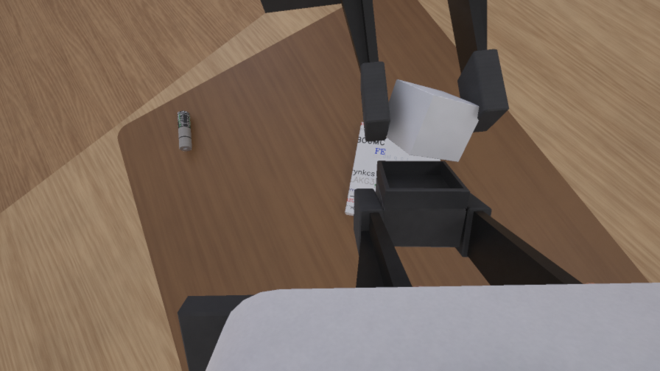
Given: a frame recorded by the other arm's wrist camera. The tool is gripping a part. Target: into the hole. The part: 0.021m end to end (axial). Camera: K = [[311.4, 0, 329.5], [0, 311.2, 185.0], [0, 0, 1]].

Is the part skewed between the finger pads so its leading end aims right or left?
left

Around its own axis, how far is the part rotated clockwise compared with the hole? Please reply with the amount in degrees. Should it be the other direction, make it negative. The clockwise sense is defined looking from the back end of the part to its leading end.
-22.7

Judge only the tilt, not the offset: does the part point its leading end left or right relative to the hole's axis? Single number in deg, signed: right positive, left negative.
-15.6

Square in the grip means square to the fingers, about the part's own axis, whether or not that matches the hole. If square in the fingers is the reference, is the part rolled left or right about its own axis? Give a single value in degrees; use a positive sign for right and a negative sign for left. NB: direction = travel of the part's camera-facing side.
22.8

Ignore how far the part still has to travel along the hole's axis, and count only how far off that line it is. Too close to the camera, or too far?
Too far.

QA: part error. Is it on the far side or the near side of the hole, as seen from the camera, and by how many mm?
Far side, 9 mm

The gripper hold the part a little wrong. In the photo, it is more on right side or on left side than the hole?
Left side

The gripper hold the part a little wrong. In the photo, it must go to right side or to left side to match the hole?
Right side
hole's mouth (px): (418, 173)
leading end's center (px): (416, 146)
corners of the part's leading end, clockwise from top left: (378, 131), (422, 139), (458, 162), (409, 155)
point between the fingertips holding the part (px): (430, 127)
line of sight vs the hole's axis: 67.4°
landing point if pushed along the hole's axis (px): (414, 164)
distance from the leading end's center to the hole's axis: 10 mm
